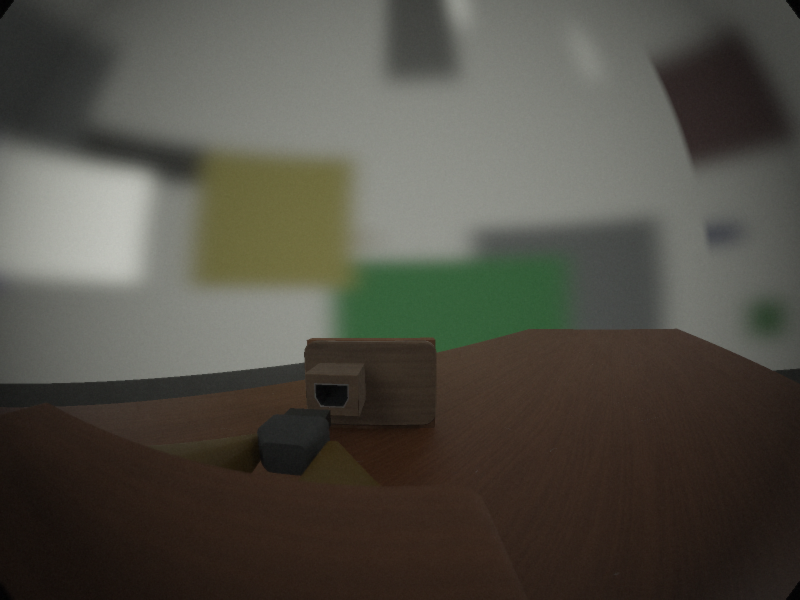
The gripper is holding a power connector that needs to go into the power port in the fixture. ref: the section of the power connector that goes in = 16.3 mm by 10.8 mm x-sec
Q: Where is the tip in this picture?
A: (311, 421)
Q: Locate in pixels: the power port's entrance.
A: (331, 395)
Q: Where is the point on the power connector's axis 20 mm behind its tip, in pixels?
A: (297, 440)
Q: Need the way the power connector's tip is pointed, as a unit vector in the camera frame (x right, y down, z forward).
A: [-0.05, 0.06, 1.00]
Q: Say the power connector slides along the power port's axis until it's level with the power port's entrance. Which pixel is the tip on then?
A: (331, 395)
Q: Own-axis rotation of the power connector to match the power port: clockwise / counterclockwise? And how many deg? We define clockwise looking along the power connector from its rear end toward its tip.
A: 0°
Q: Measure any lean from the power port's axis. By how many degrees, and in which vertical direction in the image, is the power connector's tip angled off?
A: 2° down
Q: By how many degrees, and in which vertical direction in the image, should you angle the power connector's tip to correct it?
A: 2° up
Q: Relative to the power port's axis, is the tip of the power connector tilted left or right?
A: left
